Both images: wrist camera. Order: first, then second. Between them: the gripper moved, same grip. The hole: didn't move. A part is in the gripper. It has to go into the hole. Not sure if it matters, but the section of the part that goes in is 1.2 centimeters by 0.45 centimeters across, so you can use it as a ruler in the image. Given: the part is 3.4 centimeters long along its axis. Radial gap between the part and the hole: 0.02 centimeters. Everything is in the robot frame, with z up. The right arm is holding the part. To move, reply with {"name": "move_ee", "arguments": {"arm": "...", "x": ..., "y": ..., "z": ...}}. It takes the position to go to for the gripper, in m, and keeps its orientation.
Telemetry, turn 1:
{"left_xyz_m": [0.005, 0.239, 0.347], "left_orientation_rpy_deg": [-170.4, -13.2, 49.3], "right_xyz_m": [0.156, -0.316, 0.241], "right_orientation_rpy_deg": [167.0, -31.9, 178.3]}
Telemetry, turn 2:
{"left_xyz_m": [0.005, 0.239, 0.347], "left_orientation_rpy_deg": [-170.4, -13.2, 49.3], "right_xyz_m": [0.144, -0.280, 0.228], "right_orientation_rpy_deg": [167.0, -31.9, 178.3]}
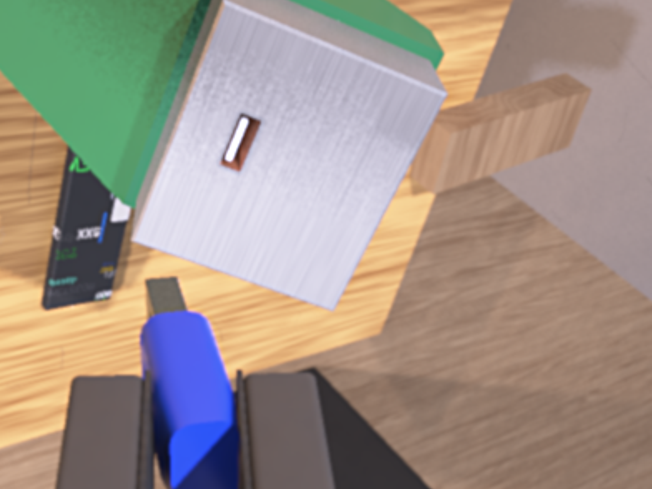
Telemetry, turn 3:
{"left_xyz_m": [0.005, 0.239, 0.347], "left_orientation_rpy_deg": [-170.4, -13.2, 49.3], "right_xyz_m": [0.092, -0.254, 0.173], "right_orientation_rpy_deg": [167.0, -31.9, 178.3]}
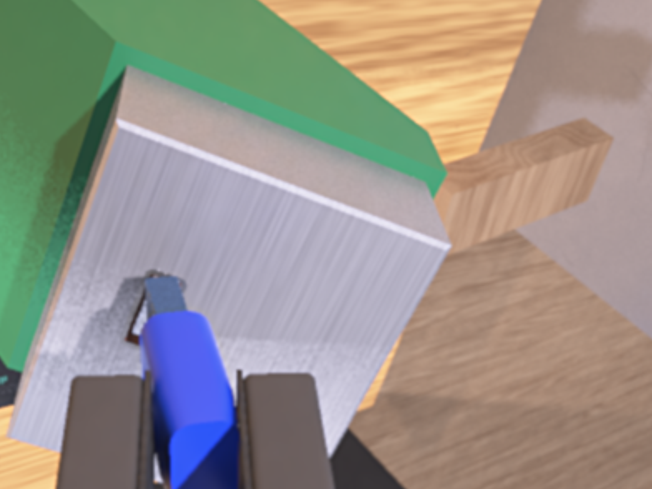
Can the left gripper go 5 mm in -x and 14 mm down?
{"name": "move_ee", "arguments": {"arm": "left", "x": 0.000, "y": 0.239, "z": 0.333}}
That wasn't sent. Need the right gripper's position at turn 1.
[0.156, -0.316, 0.241]
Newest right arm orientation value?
[167.0, -31.9, 178.3]
